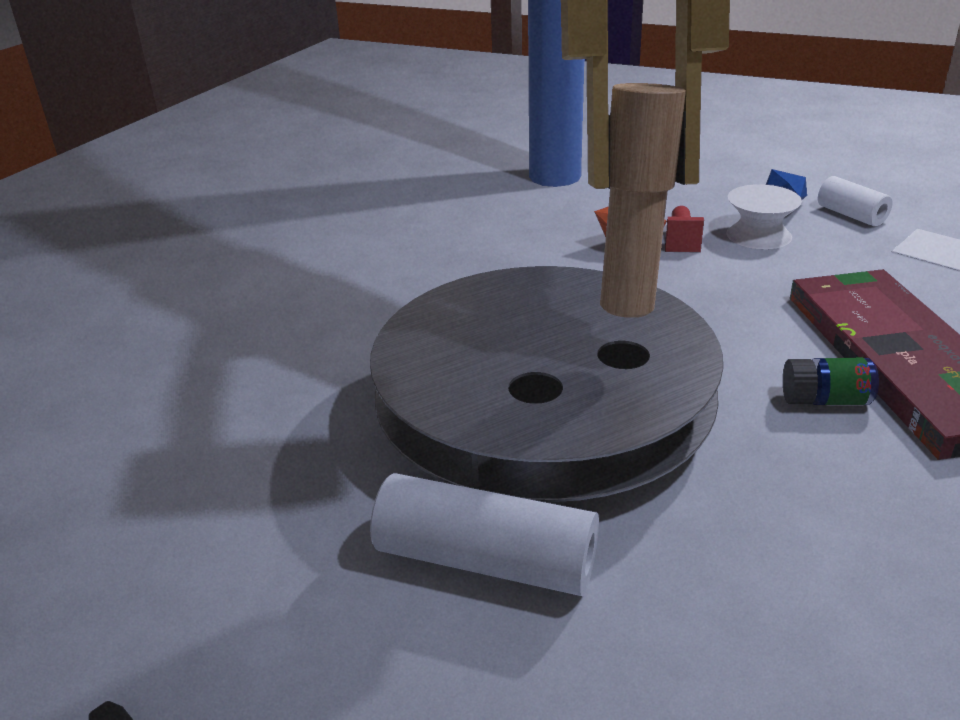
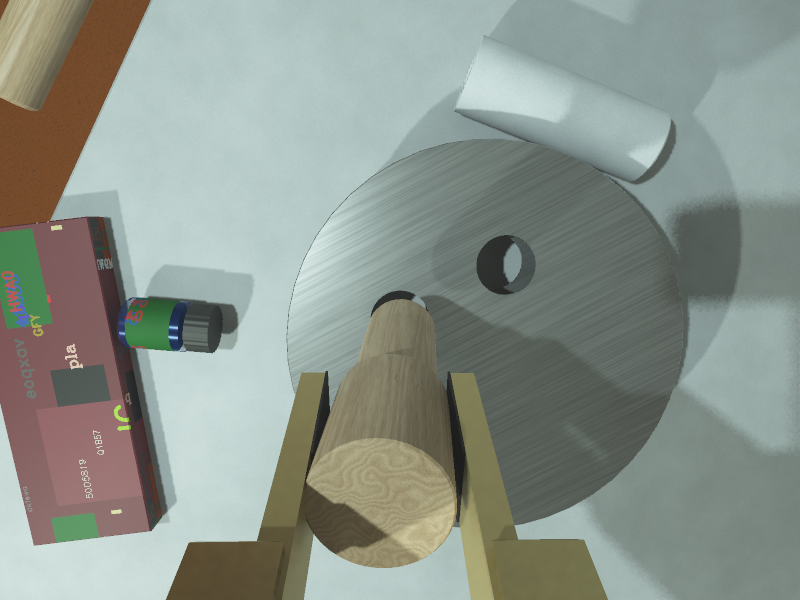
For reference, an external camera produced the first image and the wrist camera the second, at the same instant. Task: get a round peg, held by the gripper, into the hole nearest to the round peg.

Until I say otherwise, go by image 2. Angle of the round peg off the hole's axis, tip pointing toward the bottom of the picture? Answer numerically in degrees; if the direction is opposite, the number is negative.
-9.2
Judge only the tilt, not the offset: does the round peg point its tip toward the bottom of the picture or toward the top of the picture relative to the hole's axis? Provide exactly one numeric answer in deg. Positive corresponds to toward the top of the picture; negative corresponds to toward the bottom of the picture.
9.2
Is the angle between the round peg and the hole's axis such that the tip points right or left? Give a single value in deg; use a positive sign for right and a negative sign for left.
4.1
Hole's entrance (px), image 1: (623, 354)
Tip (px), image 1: (626, 309)
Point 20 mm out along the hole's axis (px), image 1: (625, 321)
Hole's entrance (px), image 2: (400, 320)
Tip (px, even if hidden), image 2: (401, 329)
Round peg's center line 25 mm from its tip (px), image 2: (398, 353)
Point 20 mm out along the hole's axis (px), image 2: (401, 328)
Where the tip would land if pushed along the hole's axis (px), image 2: (400, 317)
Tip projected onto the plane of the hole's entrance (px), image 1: (623, 355)
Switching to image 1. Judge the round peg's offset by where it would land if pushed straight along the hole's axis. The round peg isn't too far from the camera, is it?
No, it isn't.
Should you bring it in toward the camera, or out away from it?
Out away from it
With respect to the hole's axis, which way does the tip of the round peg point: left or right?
Left
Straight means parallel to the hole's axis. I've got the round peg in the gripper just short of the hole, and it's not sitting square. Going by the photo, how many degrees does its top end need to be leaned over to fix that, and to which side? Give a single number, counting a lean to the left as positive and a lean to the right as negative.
2.2°
